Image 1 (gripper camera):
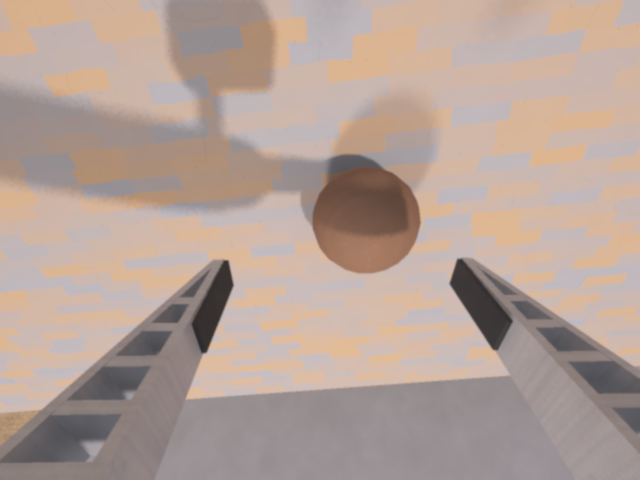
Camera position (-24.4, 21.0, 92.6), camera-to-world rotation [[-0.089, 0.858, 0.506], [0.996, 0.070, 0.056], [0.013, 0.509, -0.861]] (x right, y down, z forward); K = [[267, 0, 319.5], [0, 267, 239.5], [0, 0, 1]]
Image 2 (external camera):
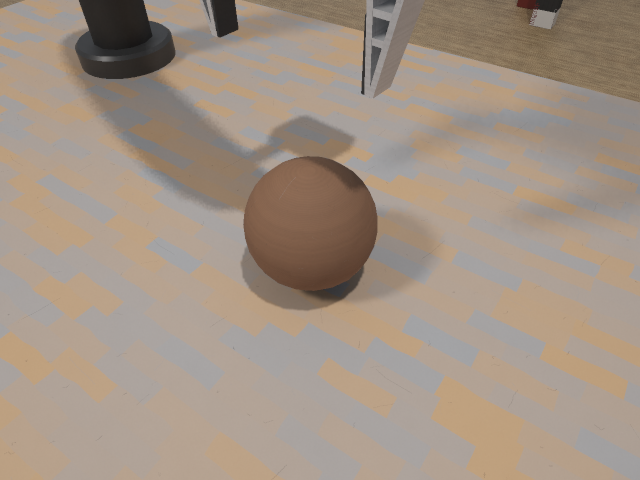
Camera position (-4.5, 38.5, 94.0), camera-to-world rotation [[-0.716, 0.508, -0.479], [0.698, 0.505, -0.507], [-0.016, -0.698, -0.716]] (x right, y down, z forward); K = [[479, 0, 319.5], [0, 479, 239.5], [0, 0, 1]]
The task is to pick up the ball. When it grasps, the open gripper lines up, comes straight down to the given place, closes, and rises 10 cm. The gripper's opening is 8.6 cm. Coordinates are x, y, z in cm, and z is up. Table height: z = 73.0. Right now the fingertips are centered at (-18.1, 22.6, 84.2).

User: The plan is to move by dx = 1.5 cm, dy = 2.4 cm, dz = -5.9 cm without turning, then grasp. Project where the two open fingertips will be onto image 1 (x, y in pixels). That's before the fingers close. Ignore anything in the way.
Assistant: (298, 235) and (439, 234)

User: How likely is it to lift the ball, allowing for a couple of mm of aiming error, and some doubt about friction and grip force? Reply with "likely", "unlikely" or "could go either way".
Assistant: could go either way
